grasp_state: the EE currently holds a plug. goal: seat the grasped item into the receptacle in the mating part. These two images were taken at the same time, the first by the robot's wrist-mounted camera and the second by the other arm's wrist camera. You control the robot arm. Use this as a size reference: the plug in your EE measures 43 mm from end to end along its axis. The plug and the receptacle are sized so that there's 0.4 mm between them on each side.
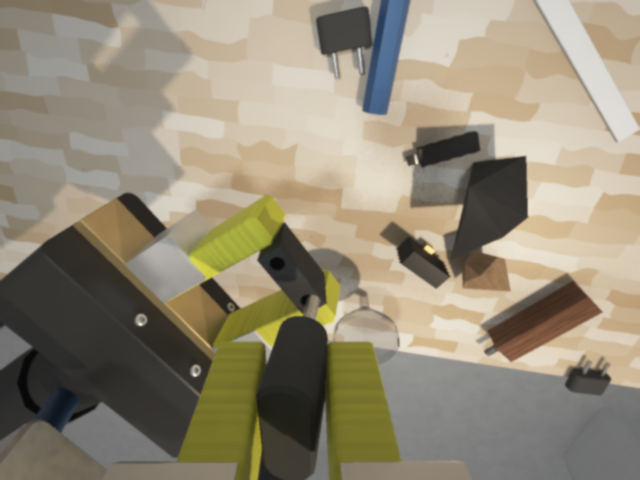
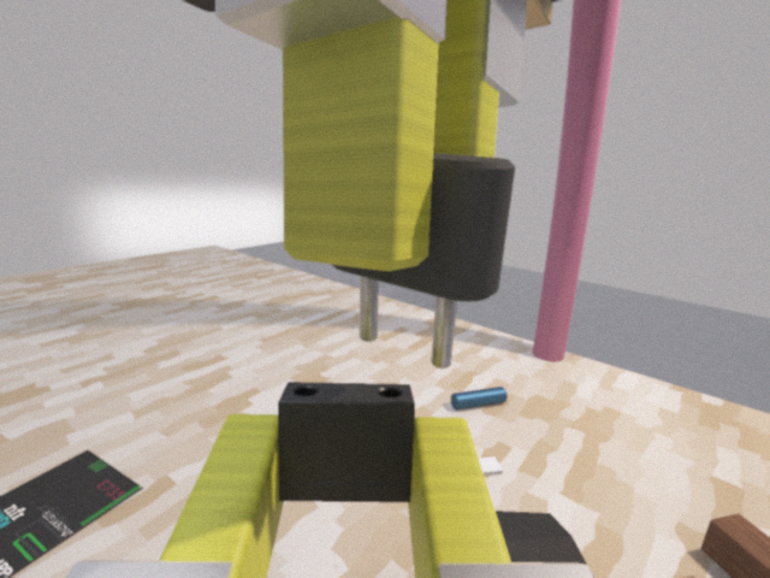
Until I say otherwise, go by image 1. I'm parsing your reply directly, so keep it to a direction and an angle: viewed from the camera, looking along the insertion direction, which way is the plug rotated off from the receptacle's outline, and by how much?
clockwise 35°

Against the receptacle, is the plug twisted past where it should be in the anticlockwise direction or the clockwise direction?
clockwise

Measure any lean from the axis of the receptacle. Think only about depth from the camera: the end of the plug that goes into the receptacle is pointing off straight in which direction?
Toward the camera

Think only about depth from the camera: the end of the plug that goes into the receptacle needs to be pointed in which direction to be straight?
Away from the camera

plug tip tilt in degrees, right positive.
9

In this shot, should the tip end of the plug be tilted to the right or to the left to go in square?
It should be tilted to the left.

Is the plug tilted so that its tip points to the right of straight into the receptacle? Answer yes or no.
yes

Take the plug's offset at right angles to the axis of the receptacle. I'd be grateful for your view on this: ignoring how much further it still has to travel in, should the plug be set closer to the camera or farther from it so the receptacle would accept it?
closer

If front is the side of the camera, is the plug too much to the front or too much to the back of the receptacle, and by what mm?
Too much to the back, 9.1 mm.

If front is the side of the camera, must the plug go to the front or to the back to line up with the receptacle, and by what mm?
To the front, 9.1 mm.

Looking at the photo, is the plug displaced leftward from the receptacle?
No

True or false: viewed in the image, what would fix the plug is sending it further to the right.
False

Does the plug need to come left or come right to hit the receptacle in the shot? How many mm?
Left, 7.9 mm
